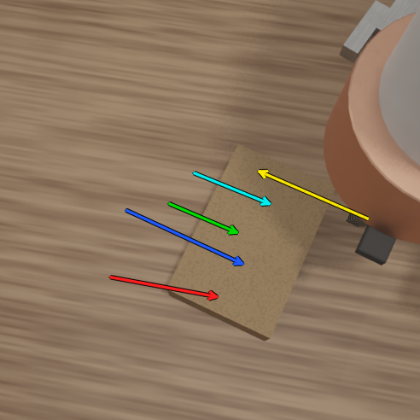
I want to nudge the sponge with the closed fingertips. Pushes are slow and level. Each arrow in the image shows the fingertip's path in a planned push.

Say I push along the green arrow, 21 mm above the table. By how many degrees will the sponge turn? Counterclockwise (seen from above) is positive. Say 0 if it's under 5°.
0
